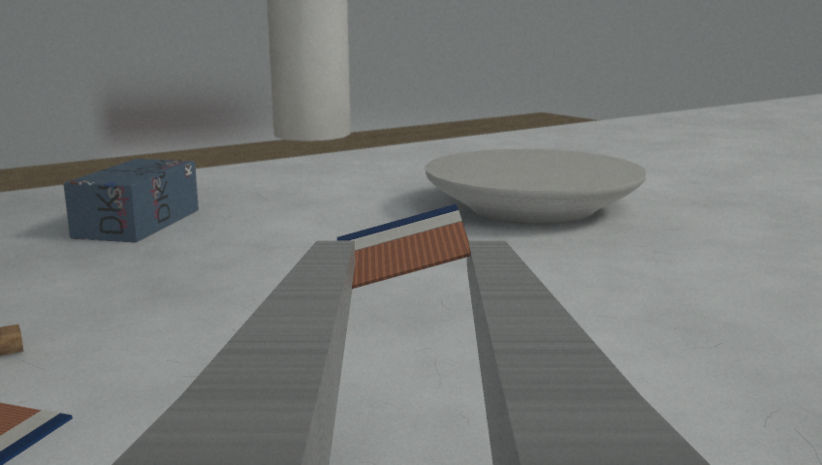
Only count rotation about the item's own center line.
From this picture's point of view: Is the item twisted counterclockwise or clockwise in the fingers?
Counterclockwise
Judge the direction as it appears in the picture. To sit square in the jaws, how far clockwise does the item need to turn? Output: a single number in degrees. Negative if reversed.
15
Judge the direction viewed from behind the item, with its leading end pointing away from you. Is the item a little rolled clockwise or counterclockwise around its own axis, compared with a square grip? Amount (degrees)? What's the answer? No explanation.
Counterclockwise, 15°
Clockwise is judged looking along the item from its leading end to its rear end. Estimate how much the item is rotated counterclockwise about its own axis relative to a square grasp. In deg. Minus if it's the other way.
-15
